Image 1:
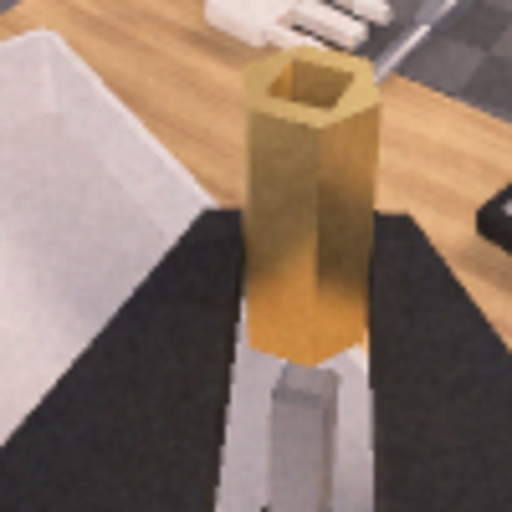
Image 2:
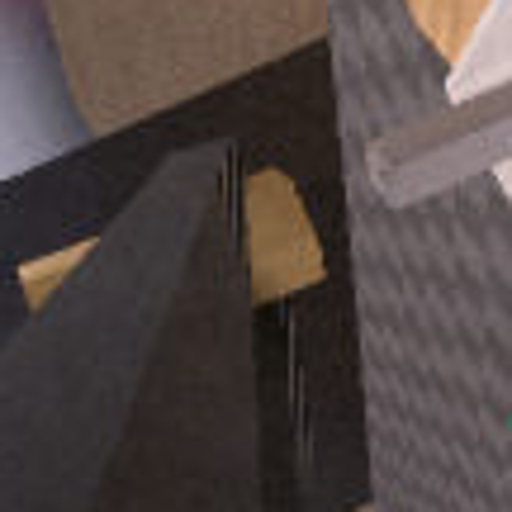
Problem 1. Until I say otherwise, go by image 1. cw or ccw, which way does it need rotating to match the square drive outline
ccw
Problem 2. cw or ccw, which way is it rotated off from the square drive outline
cw
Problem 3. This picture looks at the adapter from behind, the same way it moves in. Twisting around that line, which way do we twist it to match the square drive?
Counterclockwise.
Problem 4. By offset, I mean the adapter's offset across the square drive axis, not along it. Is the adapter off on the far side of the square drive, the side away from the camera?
No
